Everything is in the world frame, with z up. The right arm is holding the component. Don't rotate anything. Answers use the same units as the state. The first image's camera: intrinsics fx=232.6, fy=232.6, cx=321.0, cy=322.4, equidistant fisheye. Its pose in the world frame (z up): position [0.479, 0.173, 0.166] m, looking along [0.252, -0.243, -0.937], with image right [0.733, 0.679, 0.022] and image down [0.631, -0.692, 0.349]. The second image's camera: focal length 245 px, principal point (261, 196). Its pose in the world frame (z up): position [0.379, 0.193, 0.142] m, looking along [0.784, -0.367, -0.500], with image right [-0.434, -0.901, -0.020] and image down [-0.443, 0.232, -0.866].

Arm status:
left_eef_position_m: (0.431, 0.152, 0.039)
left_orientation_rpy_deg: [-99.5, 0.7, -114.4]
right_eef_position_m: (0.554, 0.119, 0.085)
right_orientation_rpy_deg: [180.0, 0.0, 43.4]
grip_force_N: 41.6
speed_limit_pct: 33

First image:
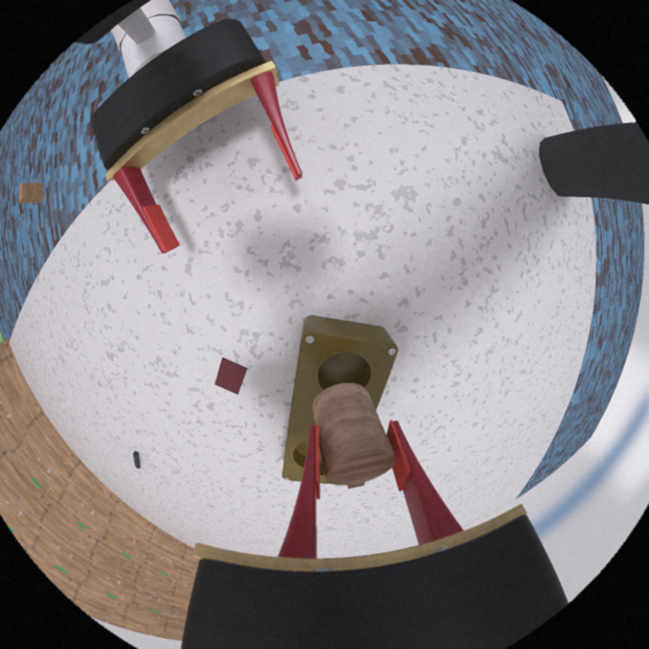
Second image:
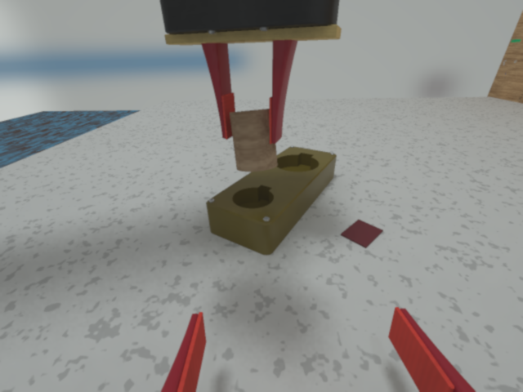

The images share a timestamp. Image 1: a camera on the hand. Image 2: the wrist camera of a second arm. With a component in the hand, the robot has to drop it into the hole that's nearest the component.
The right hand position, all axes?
(0.554, 0.119, 0.085)
